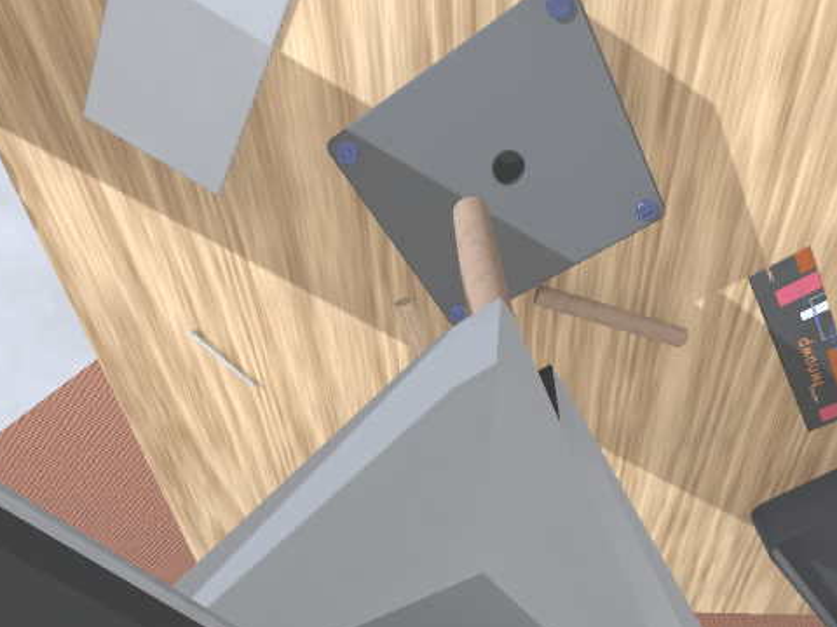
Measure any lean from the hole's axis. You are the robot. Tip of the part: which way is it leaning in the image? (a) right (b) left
b
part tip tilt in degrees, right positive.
-8
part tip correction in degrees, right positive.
8
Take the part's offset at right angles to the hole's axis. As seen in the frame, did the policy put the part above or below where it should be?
Below
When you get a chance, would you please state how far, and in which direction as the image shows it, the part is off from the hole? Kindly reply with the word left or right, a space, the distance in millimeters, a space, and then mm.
left 9.6 mm
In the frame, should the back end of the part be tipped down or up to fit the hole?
up
